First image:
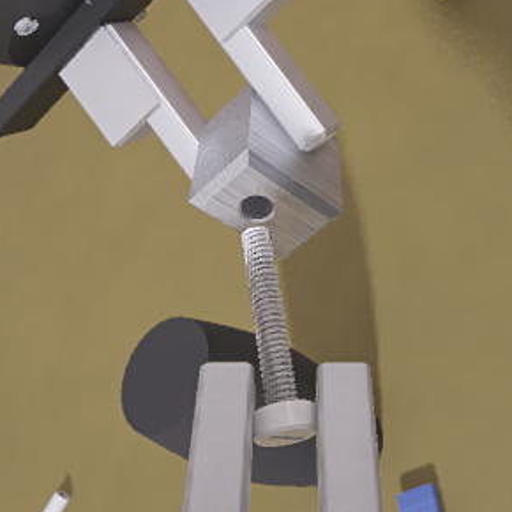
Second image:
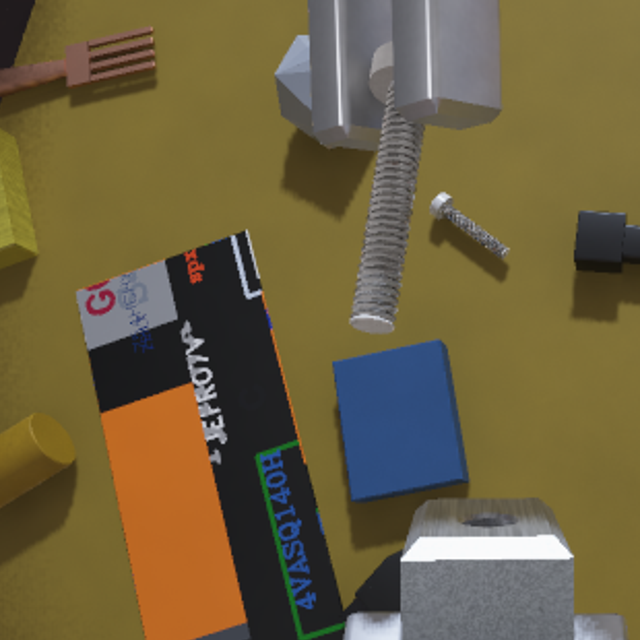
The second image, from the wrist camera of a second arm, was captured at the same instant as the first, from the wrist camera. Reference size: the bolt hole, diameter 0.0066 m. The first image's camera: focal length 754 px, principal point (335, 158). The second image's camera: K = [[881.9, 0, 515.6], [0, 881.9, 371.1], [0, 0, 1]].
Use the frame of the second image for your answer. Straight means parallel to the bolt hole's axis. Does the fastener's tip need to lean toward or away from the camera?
It needs to lean away from the camera.
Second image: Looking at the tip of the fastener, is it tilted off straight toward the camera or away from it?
Toward
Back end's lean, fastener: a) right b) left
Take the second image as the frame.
a
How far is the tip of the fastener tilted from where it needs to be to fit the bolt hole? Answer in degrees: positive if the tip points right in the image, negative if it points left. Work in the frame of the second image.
-8°
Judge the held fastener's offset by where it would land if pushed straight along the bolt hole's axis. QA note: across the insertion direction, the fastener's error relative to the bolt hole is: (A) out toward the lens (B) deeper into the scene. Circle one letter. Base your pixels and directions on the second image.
A
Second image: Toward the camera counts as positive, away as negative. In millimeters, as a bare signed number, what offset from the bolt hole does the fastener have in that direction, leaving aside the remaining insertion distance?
9
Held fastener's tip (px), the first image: (256, 233)
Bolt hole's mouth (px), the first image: (256, 209)
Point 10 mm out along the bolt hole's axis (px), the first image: (254, 244)
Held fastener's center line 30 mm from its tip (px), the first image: (283, 414)
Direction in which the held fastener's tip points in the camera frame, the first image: [-0.19, -0.82, 0.53]
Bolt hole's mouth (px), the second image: (488, 519)
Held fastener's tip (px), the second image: (371, 326)
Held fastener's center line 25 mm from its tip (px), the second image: (404, 124)
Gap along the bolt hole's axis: 23 mm
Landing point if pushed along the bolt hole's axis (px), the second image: (374, 540)
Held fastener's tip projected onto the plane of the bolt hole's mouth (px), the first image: (261, 147)
